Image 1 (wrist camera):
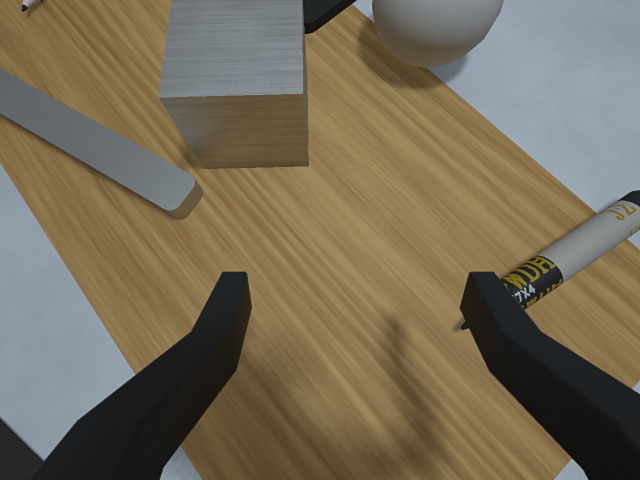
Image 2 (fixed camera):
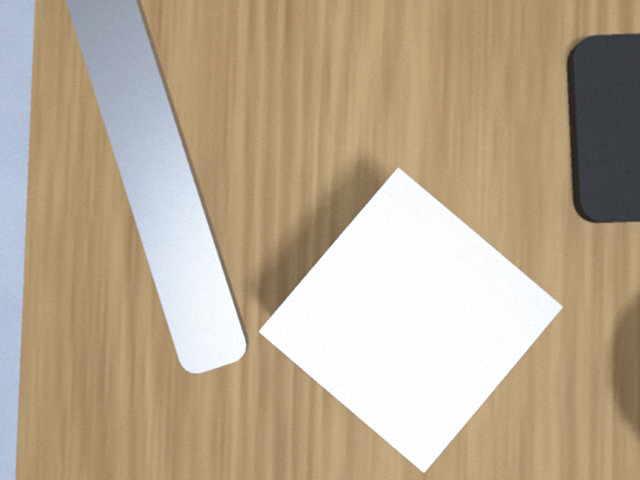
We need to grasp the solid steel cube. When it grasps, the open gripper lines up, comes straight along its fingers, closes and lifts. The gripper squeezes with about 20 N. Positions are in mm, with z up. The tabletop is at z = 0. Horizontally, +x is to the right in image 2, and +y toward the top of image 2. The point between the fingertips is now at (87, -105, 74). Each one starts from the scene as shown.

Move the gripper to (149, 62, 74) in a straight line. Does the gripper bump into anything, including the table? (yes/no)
no

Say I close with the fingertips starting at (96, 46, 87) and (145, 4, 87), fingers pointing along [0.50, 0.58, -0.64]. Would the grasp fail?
Yes.

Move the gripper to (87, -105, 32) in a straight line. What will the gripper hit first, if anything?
Nothing
